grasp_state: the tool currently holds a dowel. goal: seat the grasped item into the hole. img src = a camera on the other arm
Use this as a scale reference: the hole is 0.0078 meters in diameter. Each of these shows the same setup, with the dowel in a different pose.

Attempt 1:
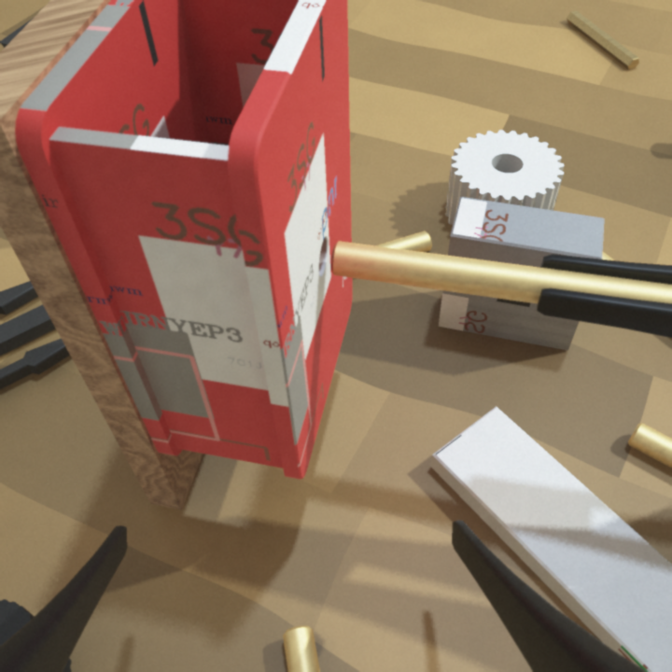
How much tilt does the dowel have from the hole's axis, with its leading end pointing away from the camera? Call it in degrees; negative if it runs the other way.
0.0
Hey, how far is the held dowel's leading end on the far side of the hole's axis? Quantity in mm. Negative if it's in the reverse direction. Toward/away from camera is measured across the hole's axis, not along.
0

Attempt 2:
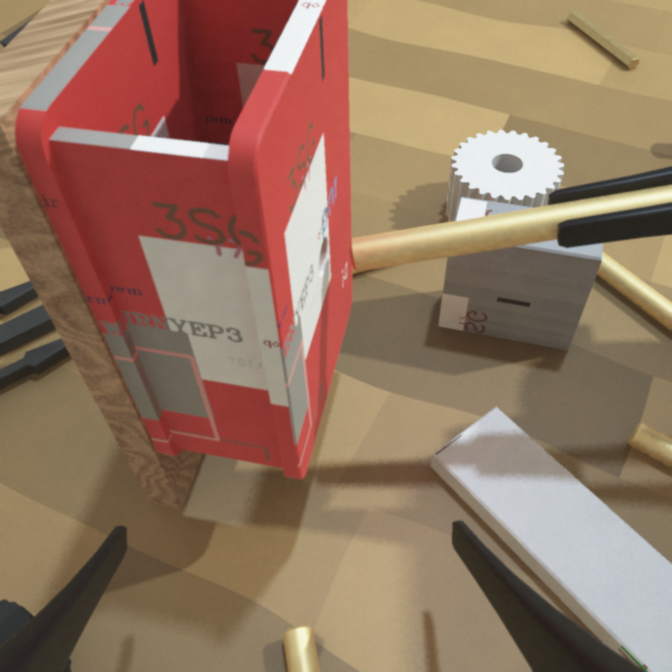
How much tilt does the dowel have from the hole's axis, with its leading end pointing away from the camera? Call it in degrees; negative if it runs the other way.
-2.6
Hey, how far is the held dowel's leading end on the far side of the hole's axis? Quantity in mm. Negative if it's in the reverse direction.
+4

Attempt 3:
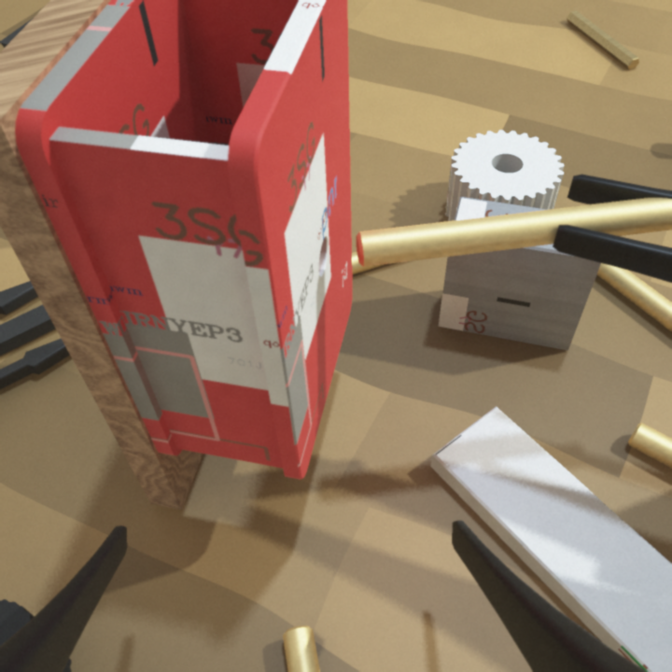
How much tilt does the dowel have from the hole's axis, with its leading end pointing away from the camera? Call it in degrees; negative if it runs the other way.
-14.2
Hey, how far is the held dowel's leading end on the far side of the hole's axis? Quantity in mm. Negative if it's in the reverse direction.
-2

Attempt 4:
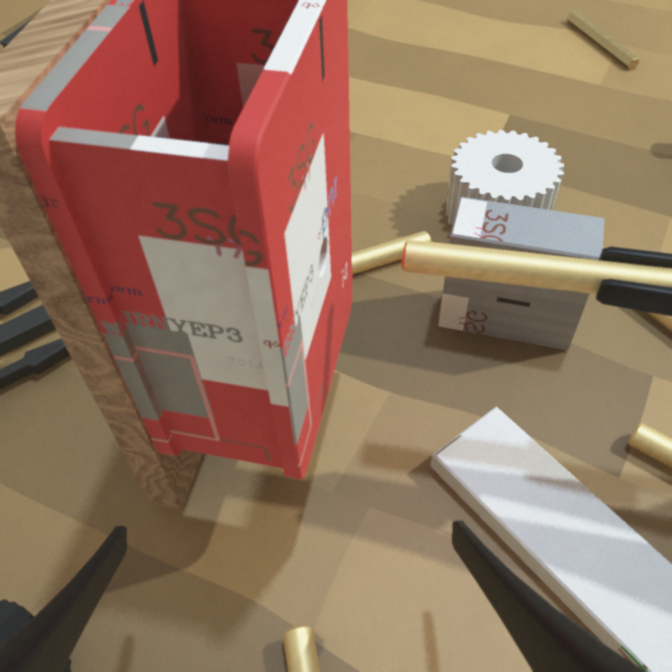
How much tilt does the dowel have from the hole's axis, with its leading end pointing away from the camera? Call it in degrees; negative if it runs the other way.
-1.1
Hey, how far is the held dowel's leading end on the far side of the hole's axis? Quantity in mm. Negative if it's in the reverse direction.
+12

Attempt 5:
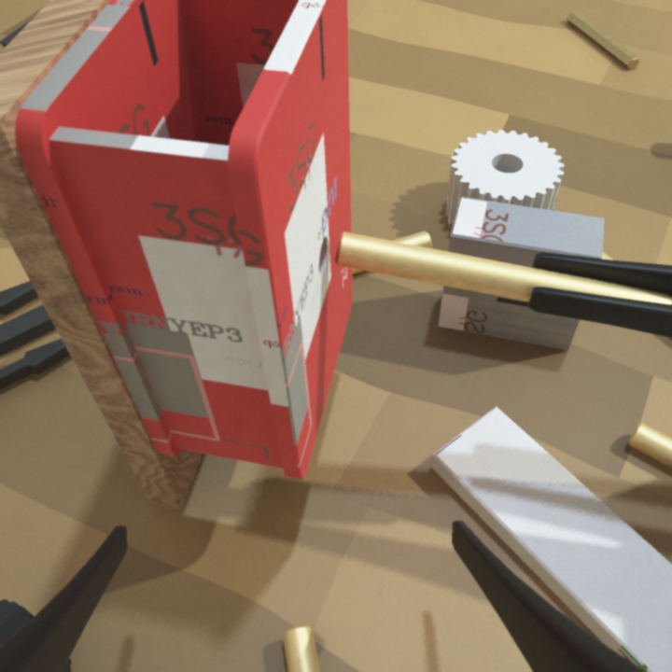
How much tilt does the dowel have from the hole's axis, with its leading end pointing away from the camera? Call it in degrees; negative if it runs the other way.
-10.8
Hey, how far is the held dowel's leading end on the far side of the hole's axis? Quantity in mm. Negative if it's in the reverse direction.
+2

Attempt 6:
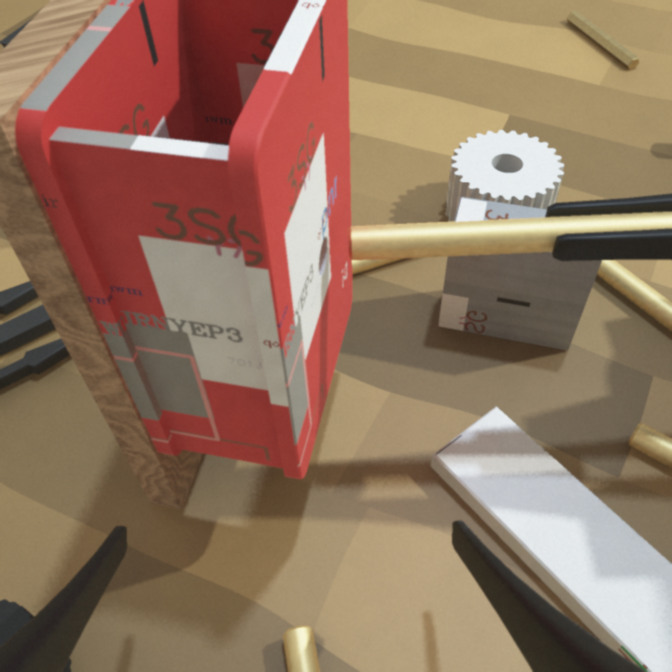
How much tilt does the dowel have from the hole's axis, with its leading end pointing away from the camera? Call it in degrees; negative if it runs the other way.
-9.0
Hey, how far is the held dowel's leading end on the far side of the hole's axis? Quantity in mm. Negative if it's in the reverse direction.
+2

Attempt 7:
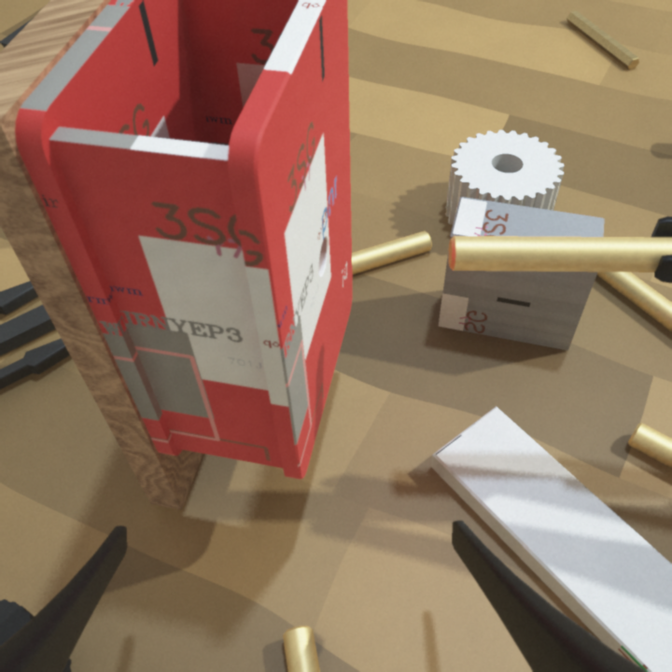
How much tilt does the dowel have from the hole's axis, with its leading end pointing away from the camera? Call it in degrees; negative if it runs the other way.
-8.2
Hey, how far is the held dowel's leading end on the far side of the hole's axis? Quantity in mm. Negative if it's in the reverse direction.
+3

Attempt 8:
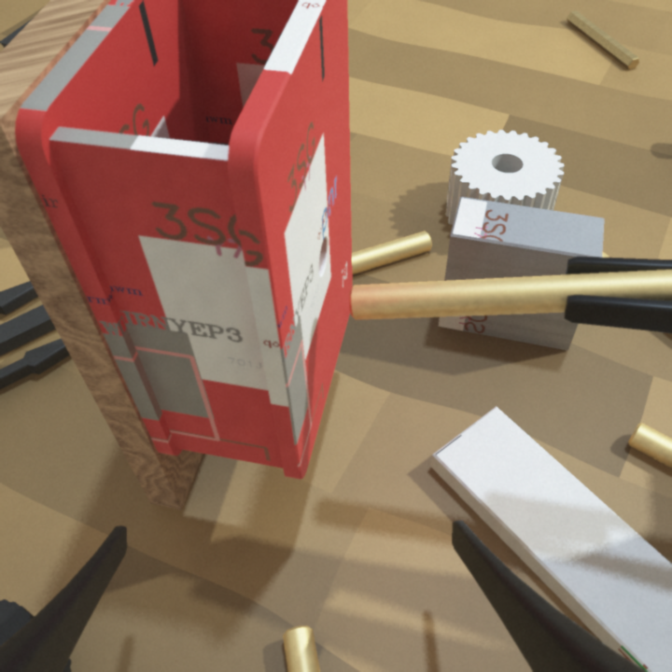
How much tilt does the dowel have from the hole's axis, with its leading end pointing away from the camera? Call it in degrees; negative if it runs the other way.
+4.4
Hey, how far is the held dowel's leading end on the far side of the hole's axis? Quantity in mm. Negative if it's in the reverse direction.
-1
